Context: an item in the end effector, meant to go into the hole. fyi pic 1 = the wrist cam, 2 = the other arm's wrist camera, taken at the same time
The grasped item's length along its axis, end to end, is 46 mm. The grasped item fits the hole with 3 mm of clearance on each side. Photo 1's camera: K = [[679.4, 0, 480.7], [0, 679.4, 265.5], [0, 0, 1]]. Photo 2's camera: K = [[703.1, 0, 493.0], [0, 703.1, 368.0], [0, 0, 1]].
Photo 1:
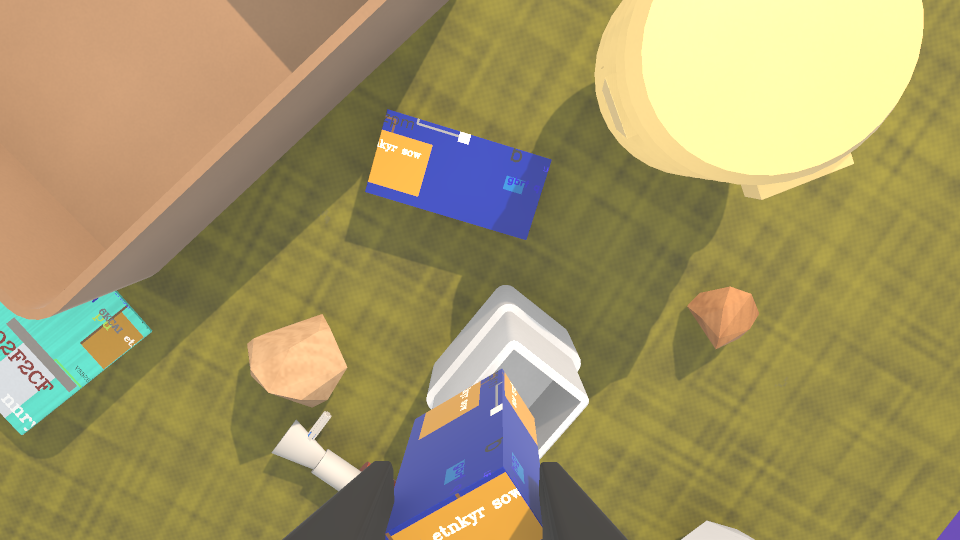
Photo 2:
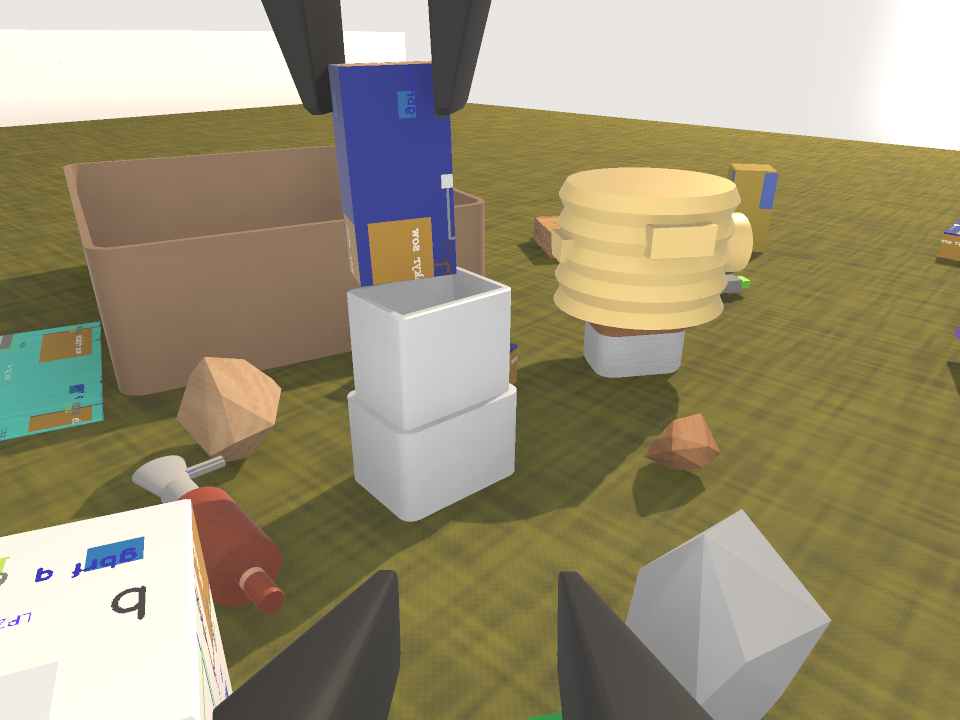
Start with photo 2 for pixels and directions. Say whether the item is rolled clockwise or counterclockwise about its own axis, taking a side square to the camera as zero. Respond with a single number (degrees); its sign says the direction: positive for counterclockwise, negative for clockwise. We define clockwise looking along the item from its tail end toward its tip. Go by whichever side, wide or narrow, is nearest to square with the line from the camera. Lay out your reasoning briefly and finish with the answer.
Across its tip, its midline runs from (354, 278) to (447, 266)
Square to the camera, that would run from (353, 274) to (449, 269)
So it's rolled about 13° counterclockwise
=> +13
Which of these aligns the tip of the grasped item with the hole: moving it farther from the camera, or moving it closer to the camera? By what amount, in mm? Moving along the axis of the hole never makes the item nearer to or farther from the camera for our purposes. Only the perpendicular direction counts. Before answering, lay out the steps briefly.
Photo 2: tip at (402, 272), hole at (429, 289)
Photo 1: tip at (474, 418), hole at (506, 422)
Let g be the gap along the axis, d the offset away from photo 2's camera, and s the offset to the right in photo 2
s ≈ -6.3 mm
In photo 2 it looks 4.2 mm out along the axis: 0.94 g + 0.33 d + 0.01 s = 4.2
In photo 1 it looks -1.6 mm out along the axis: 0.39 g - 0.9 d - 0.18 s = -1.6
Solving: g = 3.0 mm, d = 4.3 mm
=> closer, 4.3 mm
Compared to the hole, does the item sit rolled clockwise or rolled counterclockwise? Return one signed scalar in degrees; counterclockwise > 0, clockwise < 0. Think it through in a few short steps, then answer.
Across its tip, its midline runs from (354, 278) to (447, 266)
Matched to the hole, that would run from (360, 282) to (440, 262)
So it's rolled about 19° clockwise
=> -19
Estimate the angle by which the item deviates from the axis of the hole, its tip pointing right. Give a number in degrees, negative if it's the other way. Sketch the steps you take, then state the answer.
Tip at (402, 272)
30 mm back along its center line: (392, 141)
If it were straight, that would be at (396, 140)
The difference has a component of 3.7 px left
At about 4.59 px/mm, that's 3.7 / 4.59 = 0.8 mm
Its tail end leans asin(0.8 / 30) = 2° that way, so its tip points right
=> +2
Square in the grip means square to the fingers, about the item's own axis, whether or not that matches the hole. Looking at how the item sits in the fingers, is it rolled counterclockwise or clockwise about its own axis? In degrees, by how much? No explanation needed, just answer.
counterclockwise, 32°
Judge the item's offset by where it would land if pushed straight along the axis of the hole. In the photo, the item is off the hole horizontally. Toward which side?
The left side
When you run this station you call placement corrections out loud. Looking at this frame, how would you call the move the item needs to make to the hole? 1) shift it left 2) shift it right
2
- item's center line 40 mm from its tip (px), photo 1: (465, 516)
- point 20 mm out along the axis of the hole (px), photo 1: (510, 463)
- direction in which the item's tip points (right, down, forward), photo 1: [0.03, -0.18, 0.98]
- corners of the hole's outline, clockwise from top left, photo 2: (354, 291), (452, 267), (503, 287), (402, 315)
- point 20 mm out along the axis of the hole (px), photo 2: (427, 204)
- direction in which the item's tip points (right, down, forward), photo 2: [0.02, 0.90, 0.44]
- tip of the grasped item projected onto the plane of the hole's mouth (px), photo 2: (402, 283)
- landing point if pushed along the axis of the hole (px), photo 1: (474, 413)
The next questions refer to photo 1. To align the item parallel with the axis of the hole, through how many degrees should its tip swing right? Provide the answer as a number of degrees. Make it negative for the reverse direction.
-2
